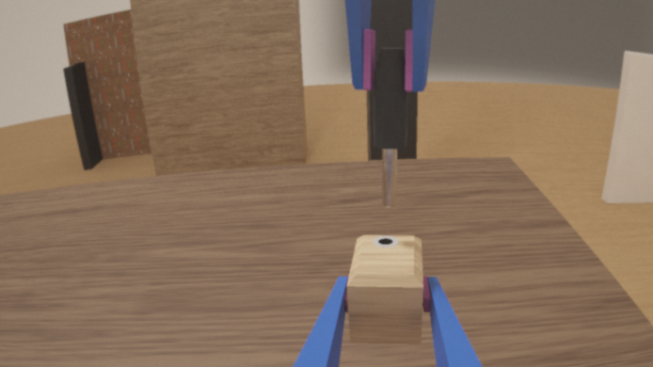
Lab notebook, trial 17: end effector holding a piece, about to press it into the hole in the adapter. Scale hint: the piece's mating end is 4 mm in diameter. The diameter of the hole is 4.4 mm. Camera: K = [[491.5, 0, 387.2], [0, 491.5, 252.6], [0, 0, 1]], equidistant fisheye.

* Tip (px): [388, 205]
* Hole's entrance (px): [385, 241]
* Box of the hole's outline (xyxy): [378, 238, 393, 245]
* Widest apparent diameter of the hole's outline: 15 px
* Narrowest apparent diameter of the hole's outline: 7 px
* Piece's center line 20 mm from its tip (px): [390, 137]
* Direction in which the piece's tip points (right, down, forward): [-0.01, 0.88, 0.47]
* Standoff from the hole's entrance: 11 mm
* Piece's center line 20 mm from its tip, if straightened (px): [388, 137]
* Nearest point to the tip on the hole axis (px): [385, 206]
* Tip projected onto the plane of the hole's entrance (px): [389, 240]

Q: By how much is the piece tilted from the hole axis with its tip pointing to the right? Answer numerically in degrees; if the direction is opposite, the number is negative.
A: -1

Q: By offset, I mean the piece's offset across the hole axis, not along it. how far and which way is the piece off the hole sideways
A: 1 mm right

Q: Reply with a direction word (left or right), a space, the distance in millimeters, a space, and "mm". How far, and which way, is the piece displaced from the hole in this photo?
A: right 1 mm

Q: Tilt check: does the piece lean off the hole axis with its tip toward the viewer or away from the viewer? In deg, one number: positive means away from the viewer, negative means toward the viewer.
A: 0

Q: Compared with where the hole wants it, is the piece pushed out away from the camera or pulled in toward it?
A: Pushed out
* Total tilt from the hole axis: 1°
